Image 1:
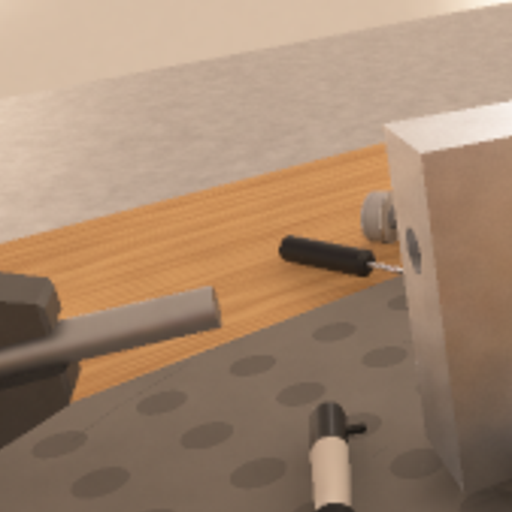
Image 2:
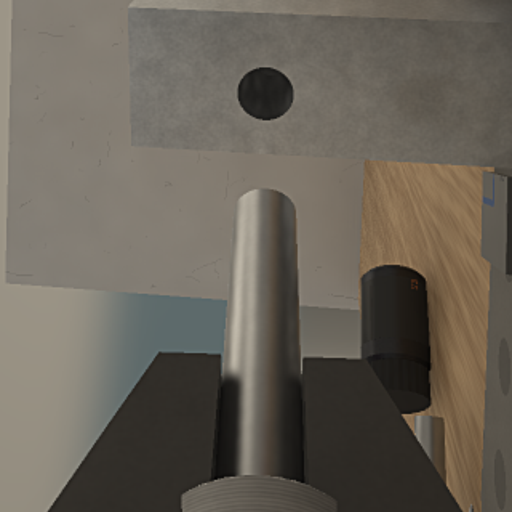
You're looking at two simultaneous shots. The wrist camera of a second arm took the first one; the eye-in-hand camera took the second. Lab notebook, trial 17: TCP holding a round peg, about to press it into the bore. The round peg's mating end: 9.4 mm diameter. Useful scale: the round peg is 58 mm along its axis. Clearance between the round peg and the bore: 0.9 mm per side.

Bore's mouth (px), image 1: (413, 250)
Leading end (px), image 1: (216, 306)
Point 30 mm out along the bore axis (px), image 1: (279, 281)
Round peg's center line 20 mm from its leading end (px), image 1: (118, 329)
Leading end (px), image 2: (264, 214)
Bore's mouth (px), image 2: (265, 93)
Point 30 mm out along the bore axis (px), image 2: (252, 161)
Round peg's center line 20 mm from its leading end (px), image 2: (262, 314)
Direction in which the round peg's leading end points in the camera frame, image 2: [0.04, -0.45, 0.89]
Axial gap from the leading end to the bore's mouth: 43.4 mm
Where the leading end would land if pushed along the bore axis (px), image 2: (281, 104)
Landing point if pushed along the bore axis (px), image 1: (413, 260)
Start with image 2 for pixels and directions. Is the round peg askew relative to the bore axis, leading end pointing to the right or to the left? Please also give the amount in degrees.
5° left
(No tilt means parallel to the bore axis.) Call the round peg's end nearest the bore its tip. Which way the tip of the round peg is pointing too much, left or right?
It points too much to the left.
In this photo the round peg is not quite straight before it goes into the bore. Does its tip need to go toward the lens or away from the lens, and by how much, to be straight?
Away from the lens, 9°
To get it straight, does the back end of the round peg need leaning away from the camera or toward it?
Toward the camera
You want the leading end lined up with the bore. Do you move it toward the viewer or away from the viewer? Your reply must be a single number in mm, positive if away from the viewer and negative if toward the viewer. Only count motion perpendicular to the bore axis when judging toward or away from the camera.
-1.6
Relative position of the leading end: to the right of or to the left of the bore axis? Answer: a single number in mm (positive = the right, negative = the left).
3.4
